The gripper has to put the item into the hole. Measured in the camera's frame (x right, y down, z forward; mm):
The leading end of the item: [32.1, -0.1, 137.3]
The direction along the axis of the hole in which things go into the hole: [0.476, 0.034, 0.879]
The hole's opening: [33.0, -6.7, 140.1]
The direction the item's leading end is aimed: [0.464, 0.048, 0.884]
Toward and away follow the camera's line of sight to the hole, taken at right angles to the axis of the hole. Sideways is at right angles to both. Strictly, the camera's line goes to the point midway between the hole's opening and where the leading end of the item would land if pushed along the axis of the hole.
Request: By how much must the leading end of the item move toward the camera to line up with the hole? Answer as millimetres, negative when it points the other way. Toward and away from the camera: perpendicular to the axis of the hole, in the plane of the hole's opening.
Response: -2

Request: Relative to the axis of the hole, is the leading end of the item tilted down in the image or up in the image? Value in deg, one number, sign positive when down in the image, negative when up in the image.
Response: 1

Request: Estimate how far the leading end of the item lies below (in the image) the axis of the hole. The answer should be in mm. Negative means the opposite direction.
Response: 6
